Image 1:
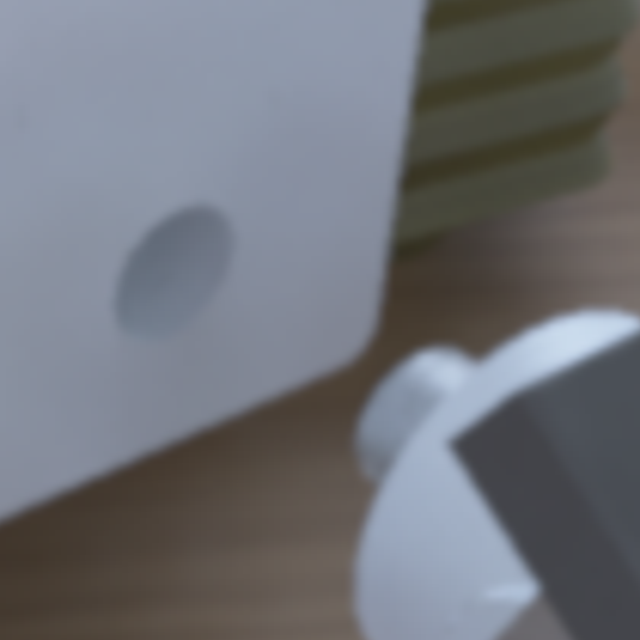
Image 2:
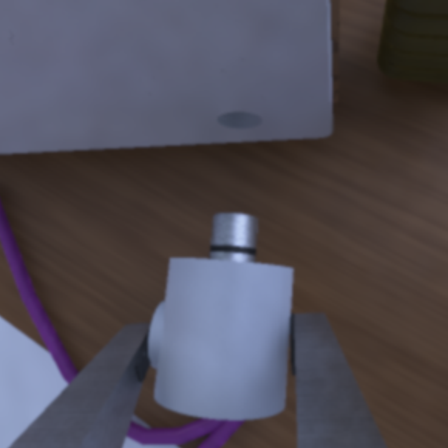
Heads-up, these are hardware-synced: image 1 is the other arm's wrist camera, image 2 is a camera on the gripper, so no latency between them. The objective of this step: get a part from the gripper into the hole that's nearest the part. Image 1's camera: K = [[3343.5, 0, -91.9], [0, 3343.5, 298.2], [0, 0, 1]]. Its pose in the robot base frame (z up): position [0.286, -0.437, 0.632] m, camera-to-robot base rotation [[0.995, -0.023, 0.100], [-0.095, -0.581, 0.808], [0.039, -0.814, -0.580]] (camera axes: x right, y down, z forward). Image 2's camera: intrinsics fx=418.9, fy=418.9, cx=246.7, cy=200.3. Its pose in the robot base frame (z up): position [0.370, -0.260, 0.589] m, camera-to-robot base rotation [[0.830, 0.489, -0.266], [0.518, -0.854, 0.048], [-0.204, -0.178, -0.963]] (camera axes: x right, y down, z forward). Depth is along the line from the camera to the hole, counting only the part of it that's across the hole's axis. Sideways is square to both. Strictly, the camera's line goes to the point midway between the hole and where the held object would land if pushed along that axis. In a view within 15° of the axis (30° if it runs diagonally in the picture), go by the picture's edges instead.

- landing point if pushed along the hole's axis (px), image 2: [238, 116]
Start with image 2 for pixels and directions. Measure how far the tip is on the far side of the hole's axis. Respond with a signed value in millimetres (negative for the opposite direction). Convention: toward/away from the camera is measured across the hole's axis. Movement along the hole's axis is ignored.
-2.8
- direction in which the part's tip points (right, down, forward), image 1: [-0.54, -0.48, 0.69]
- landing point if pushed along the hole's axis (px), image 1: [179, 242]
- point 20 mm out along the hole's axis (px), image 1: [358, 411]
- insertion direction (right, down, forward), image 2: [0.02, -0.98, 0.18]
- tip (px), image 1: [414, 414]
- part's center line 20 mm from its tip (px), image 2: [228, 303]
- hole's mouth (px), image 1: [174, 274]
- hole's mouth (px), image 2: [240, 120]
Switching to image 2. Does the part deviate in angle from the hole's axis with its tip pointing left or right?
right
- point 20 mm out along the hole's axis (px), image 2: [238, 198]
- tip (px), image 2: [236, 217]
